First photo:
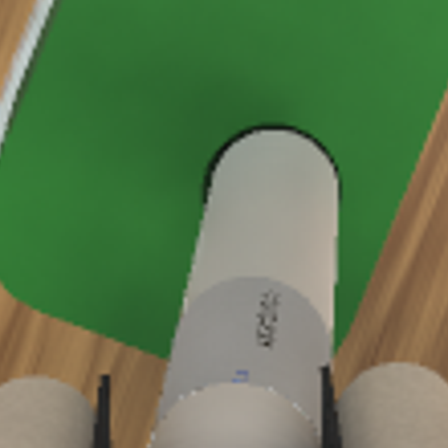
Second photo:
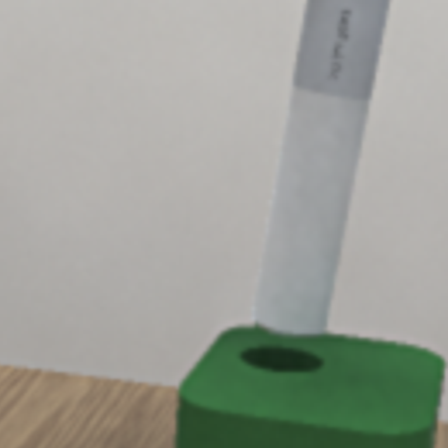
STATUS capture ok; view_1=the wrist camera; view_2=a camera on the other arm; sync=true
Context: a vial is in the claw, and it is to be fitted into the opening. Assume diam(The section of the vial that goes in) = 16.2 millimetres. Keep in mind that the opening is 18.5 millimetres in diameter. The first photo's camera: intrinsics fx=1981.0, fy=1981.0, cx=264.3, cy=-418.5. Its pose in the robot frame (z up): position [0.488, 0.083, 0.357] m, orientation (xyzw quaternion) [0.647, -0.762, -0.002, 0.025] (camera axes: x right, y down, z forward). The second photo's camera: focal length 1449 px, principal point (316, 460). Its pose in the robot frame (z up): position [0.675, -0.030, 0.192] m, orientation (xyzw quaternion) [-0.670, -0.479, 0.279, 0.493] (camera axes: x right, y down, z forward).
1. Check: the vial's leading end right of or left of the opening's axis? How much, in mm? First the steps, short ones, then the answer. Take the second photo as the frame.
Tip at (287, 327), opening at (281, 359)
Gap along the axis ≈ 8.2 mm
Pushed straight in, it lands at (284, 363)
Its miss has a component of 3.0 px right
Scale that way ≈ 4.63 px/mm
Offset = 3.0 / 4.63 = 0.6 mm
Answer: Right, 0.6 mm

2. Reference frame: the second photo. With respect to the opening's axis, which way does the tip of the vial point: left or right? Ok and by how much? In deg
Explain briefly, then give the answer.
Tip at (287, 327)
50 mm back along its center line: (331, 90)
If it were straight, that would be at (310, 87)
The difference has a component of 21.5 px right
At about 4.98 px/mm, that's 21.5 / 4.98 = 4.3 mm
Its rear end leans asin(4.3 / 50) = 5° that way, so its tip points left
Answer: Left, 5°

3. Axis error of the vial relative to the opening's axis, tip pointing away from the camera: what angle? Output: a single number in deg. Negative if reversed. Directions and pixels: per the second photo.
-1

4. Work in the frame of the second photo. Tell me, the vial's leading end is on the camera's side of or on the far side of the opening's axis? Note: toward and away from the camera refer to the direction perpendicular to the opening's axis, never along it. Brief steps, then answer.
The second photo: tip at (287, 327), opening at (281, 359)
The first photo: tip at (275, 190), opening at (271, 193)
Let g be the gap along the axis, d the offset away from the second photo's camera, and s the offset to the right in the second photo
s ≈ 0.6 mm
In the second photo it looks 6.9 mm out along the axis: 0.96 g + 0.29 d = 6.9
In the first photo it looks -0.3 mm out along the axis: 0.33 g + 0.89 d - 0.33 s = -0.3
Solving: g = 8.1 mm, d = -3.1 mm
Answer: Camera's side
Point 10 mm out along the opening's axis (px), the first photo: (274, 220)
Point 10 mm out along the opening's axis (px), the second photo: (285, 314)
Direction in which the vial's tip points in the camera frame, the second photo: [-0.18, 0.92, 0.34]
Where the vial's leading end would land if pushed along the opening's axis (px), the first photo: (272, 169)
